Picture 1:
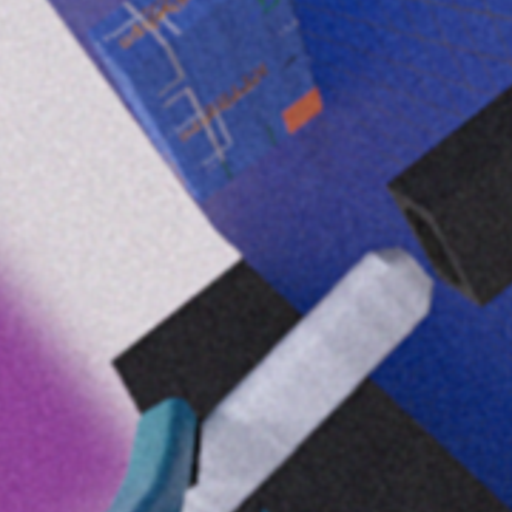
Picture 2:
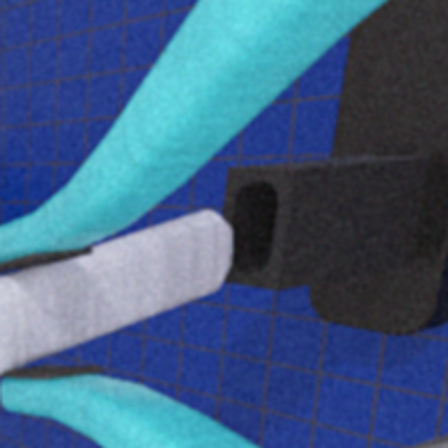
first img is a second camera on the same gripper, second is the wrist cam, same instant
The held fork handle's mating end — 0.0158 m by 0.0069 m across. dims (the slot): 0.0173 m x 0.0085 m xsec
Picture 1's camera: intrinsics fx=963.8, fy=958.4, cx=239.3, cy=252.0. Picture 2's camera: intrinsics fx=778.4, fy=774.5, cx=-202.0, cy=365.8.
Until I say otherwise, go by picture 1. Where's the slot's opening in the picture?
(433, 246)
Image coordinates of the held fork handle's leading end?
(416, 265)
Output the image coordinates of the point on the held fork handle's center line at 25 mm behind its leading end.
(309, 374)
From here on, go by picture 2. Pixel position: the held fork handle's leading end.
(221, 246)
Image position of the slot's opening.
(252, 228)
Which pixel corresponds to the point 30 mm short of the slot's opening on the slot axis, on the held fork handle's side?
(135, 243)
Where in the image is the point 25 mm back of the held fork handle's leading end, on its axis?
(125, 281)
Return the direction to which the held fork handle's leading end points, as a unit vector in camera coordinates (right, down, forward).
[0.88, -0.30, 0.37]
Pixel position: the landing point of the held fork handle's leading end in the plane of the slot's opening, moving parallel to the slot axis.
(232, 245)
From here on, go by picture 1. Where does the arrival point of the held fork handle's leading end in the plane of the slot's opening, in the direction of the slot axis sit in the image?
(430, 254)
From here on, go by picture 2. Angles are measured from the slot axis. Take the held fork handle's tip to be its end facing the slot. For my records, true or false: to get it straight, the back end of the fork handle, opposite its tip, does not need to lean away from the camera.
True
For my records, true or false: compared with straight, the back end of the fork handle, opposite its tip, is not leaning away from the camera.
False
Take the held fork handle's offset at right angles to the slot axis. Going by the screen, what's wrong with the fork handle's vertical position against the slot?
It's low
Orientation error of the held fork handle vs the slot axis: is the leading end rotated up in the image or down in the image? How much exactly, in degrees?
8.2° up
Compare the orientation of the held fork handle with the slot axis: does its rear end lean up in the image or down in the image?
Down
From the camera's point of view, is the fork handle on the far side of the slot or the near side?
The far side
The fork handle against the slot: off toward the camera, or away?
away
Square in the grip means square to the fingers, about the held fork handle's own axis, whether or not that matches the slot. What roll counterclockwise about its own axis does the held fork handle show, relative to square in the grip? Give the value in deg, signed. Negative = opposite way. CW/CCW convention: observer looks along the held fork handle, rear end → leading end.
-17.1
